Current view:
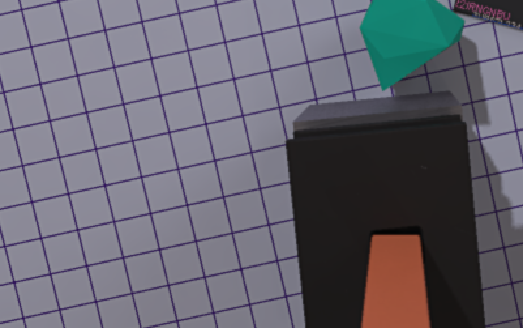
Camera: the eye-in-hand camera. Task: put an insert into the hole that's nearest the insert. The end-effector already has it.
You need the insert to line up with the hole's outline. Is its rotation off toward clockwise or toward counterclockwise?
It's off toward clockwise.
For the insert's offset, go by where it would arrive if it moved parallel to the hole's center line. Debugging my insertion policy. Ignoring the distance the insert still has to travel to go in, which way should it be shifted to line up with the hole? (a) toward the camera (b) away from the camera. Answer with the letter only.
a
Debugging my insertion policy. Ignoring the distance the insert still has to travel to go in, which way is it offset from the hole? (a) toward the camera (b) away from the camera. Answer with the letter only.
b
